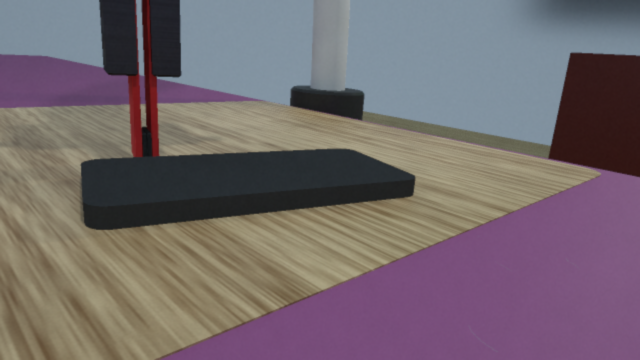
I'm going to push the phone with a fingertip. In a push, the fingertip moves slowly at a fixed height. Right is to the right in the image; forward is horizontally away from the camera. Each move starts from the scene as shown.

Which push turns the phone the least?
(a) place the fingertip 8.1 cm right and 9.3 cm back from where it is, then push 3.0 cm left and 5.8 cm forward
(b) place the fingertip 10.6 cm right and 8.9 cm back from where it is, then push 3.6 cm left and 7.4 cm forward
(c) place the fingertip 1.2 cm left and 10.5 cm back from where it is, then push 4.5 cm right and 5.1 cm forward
(c)

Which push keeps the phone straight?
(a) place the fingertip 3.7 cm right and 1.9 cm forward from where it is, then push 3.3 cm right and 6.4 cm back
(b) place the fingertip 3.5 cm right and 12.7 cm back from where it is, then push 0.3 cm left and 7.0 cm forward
(a)

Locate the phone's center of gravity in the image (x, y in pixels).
[254, 178]

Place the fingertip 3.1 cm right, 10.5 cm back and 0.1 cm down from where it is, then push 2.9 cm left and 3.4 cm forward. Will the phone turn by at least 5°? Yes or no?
Yes

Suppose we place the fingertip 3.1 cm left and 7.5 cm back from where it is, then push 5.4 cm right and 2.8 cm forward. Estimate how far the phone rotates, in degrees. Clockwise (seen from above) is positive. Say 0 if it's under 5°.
0

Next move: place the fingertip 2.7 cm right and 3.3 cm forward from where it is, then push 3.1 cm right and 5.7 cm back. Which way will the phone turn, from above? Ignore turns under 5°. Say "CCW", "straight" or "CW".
straight

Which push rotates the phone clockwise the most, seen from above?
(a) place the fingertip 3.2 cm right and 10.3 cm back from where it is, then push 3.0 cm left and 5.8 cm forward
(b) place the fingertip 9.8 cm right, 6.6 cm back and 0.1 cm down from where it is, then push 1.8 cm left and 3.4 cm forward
(a)

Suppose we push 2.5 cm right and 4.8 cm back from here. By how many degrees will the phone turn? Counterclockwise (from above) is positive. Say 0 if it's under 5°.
27

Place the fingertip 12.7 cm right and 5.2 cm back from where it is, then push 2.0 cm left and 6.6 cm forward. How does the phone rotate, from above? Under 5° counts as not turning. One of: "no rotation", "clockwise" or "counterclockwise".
counterclockwise

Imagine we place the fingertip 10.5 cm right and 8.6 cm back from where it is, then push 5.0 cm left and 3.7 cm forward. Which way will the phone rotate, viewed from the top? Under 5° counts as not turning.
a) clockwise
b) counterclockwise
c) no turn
a

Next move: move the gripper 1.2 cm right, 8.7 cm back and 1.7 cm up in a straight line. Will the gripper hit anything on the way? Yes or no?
Yes

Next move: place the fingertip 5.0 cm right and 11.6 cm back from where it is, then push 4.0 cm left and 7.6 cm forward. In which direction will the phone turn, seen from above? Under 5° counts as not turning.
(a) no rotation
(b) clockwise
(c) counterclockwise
b
